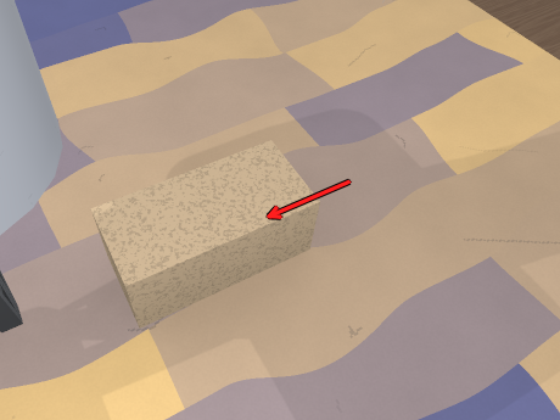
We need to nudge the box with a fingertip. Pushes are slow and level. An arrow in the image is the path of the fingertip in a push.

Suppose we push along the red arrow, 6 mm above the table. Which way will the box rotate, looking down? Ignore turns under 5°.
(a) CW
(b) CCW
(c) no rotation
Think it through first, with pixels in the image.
The push goes from (348, 181) to (269, 216).
In the image, it goes mostly left.
The center of mass is at (208, 230). Projected to the push's height, it's at (208, 242).
The push's line passes through the center of mass.
Pushing left, through the center of mass, slides it with almost no turn.
Answer: c
